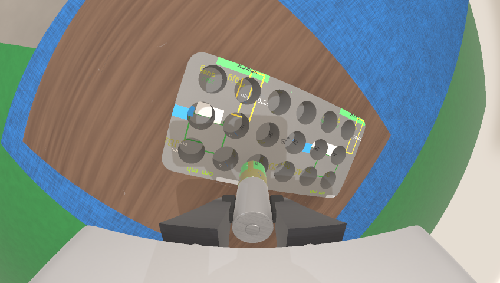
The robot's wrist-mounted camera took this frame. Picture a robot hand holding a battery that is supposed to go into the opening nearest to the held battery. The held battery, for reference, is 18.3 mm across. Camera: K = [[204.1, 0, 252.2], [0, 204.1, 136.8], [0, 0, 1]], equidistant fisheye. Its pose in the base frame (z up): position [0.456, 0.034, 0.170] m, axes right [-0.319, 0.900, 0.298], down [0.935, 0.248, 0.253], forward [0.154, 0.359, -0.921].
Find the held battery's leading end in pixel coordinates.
[252, 172]
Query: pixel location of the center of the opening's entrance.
[257, 166]
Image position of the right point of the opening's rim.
[268, 164]
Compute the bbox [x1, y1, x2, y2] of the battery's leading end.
[240, 160, 265, 183]
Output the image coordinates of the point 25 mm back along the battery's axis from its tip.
[252, 188]
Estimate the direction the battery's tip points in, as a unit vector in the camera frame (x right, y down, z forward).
[0.00, -0.22, 0.97]
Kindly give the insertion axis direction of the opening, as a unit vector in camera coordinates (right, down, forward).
[-0.30, -0.25, 0.92]
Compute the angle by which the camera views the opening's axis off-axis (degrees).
29.6
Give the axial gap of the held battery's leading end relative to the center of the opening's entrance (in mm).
10.2
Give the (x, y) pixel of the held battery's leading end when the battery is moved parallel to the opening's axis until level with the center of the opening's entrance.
[248, 167]
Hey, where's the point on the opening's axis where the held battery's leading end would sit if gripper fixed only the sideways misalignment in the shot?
[261, 171]
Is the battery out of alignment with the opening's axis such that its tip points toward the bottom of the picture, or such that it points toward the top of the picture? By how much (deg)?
2.4 deg down
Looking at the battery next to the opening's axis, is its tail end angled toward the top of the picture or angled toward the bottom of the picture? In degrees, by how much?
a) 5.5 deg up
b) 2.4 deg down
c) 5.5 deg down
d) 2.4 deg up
d
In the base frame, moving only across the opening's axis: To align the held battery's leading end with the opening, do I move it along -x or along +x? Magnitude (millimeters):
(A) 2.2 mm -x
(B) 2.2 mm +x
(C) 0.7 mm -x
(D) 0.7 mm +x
A
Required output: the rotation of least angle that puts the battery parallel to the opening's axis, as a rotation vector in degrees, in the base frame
[-17, -3, 0]
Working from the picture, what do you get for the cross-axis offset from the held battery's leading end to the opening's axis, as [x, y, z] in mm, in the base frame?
[-2.2, 6.4, 0.0]
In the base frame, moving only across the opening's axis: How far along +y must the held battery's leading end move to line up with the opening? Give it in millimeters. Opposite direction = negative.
6.4
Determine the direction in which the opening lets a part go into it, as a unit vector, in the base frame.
[0.00, 0.00, -1.00]
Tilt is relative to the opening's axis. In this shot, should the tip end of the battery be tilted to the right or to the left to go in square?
It should be tilted to the left.
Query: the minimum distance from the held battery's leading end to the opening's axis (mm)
6.8
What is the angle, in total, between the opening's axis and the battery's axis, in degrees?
17.5
